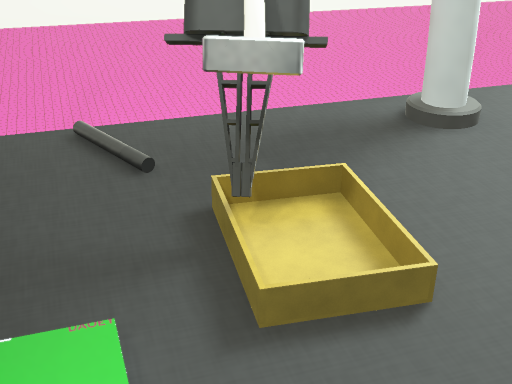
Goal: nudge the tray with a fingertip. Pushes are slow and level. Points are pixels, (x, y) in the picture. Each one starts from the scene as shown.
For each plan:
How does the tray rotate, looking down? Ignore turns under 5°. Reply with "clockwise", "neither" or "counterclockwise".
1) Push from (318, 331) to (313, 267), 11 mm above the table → neither
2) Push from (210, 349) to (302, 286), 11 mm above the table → counterclockwise
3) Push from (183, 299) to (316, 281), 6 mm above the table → counterclockwise
